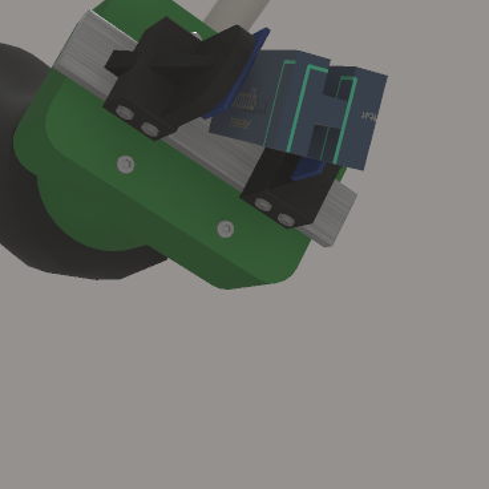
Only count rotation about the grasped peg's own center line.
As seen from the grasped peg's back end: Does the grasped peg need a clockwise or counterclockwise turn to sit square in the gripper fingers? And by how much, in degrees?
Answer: counterclockwise, 19 deg
